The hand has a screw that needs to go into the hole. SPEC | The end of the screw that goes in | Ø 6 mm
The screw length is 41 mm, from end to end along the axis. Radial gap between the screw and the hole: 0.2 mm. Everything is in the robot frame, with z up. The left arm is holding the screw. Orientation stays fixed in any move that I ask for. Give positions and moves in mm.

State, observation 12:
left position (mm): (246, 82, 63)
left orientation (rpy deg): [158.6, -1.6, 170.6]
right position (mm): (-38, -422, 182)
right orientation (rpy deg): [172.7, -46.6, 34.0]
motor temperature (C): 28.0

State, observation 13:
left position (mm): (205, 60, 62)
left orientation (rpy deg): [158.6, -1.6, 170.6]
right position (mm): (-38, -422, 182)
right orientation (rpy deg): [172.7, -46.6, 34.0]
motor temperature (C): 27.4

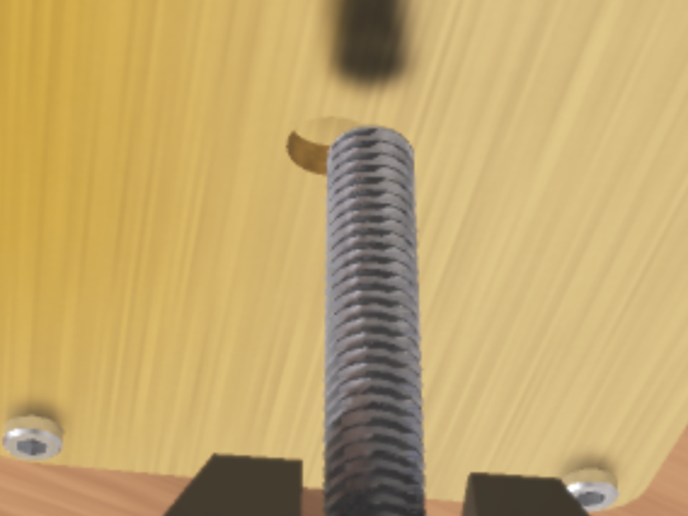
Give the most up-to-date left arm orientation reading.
[158.6, -1.6, 170.6]
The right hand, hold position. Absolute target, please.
(-38, -422, 182)
